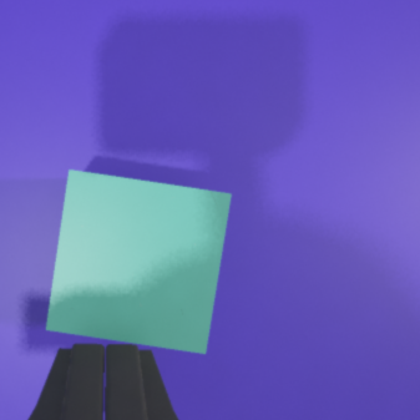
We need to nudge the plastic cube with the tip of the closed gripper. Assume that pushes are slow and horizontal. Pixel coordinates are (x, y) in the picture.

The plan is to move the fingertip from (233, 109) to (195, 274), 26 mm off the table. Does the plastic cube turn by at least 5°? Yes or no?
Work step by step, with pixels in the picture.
In the picture, it goes mostly down.
The center of mass is at (133, 253).
The push's line passes right of the center of mass.
Pushing down, right of the center of mass, turns it clockwise.
Answer: Yes
